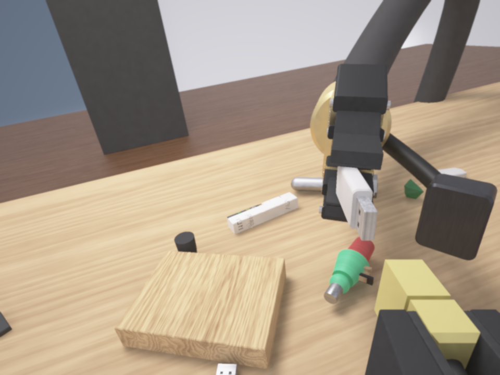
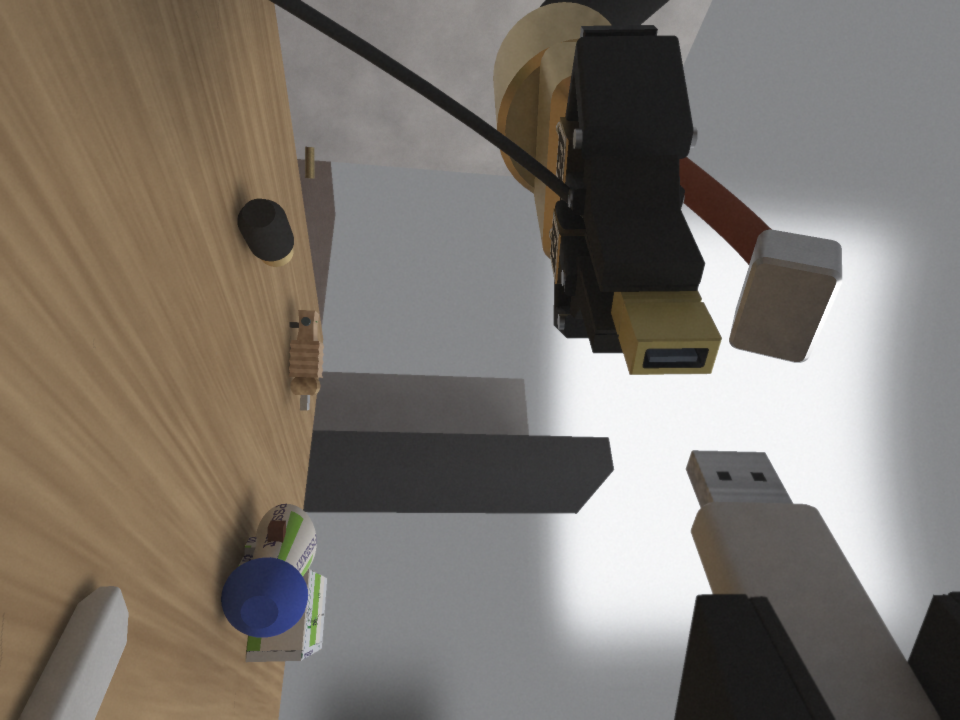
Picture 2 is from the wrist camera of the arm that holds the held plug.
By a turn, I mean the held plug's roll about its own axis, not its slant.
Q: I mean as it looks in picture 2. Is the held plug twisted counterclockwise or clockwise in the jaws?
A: clockwise
